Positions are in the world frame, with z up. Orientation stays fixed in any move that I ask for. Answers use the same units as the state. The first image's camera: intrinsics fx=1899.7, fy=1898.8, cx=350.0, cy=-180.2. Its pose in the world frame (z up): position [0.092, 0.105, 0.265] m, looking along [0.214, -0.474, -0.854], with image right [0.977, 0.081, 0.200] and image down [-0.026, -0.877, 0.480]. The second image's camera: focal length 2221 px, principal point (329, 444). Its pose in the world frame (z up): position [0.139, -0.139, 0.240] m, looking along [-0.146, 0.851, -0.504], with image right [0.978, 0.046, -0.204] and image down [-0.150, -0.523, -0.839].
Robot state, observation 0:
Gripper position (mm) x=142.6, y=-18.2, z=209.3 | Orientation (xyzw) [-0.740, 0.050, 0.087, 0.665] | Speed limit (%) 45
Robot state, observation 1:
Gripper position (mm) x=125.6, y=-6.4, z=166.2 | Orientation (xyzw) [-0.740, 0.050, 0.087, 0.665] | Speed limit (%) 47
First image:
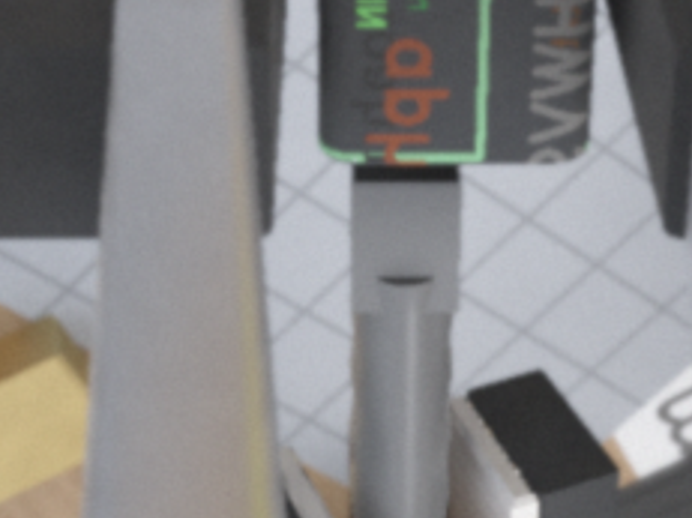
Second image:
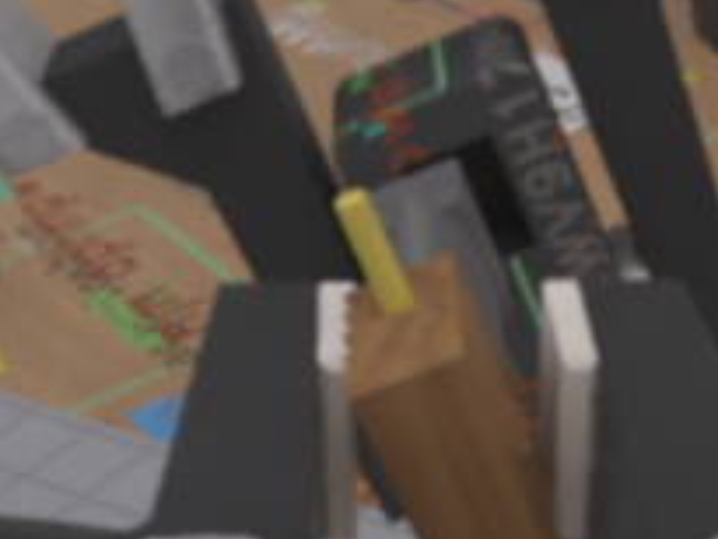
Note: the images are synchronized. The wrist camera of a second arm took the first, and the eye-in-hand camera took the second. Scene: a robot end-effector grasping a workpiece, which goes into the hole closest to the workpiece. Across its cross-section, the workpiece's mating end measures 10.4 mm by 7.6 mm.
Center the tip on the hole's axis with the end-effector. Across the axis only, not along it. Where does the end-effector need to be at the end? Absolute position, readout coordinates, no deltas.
x=128.6, y=-6.2, z=165.9
